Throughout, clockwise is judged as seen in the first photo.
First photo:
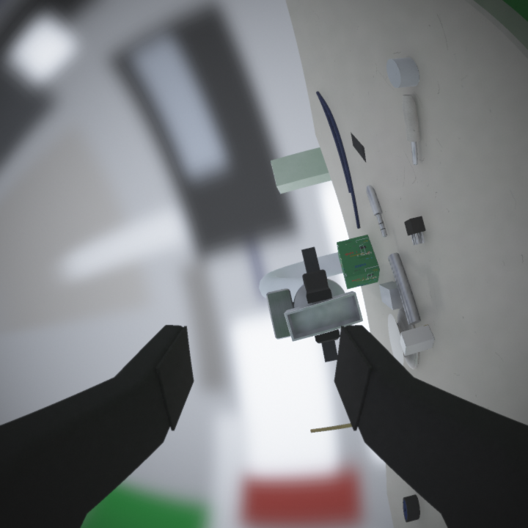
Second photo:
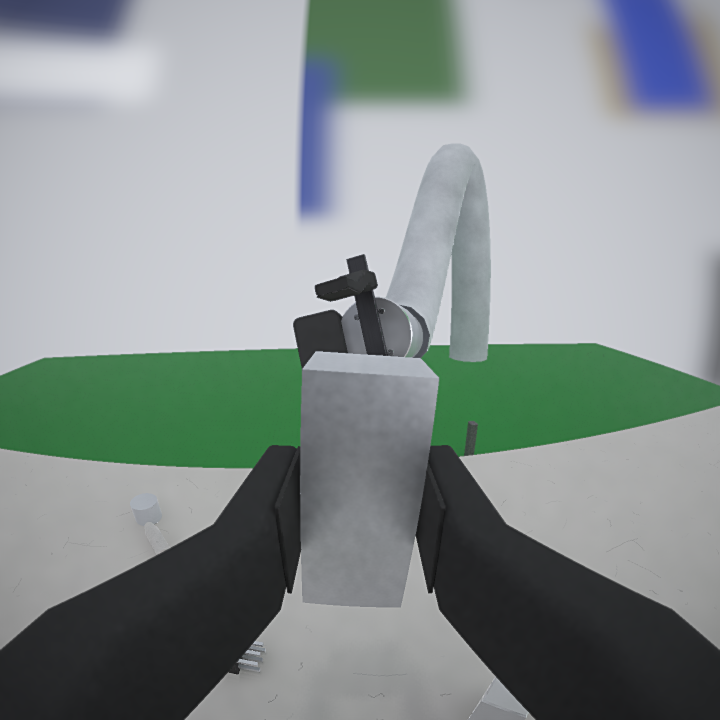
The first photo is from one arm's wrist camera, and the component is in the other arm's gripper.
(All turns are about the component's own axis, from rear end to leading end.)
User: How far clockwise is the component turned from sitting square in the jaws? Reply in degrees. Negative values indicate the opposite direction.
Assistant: -3.9
